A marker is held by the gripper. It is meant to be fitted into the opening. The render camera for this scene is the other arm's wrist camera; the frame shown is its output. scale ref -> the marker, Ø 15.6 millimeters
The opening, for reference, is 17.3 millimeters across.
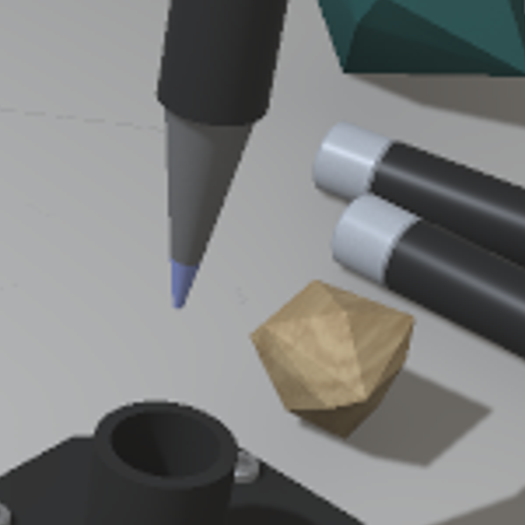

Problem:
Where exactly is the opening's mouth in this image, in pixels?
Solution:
(165, 443)

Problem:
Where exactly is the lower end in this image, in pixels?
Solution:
(178, 306)

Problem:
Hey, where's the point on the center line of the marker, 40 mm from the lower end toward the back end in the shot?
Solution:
(220, 54)

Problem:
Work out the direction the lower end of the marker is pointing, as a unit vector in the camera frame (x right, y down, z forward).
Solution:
[-0.11, 0.79, 0.60]

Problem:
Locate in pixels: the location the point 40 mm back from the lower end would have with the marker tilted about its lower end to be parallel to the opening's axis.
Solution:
(212, 57)

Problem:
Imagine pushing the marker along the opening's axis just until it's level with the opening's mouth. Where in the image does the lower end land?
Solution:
(159, 443)

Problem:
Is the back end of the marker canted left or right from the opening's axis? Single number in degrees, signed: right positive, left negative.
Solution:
1

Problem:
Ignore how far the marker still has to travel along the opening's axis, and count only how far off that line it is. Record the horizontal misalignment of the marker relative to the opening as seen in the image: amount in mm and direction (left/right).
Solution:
1.0 mm left
